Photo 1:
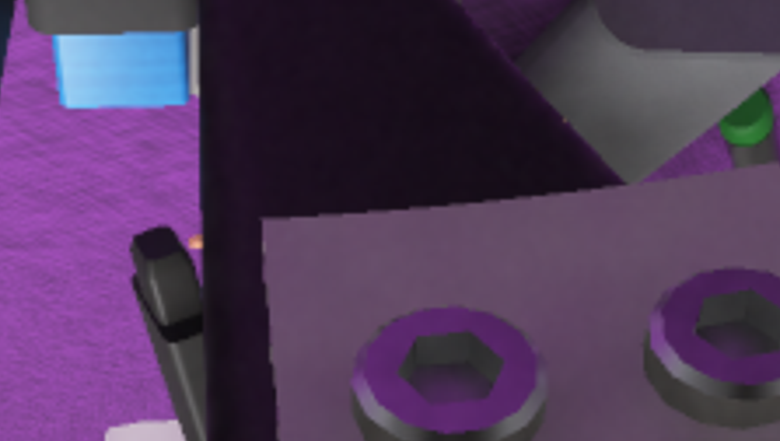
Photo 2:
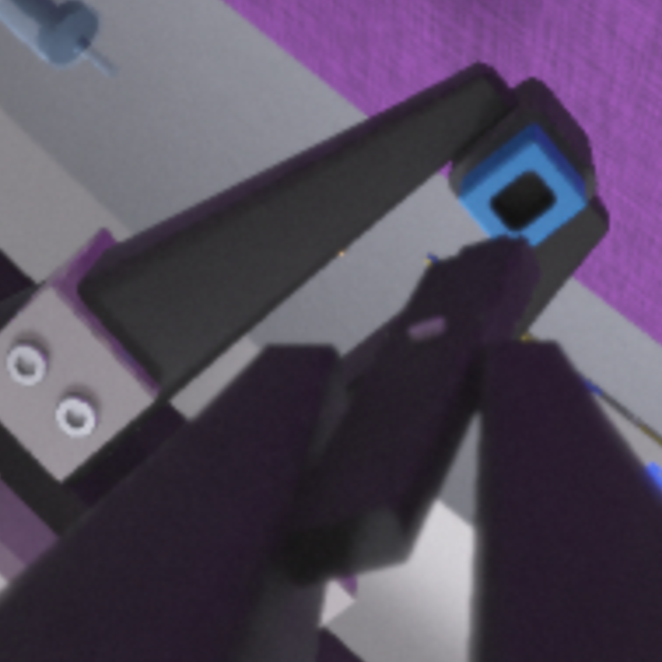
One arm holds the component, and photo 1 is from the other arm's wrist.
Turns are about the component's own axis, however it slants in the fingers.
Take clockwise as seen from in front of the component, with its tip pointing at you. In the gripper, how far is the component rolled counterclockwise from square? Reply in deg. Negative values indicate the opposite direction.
-18
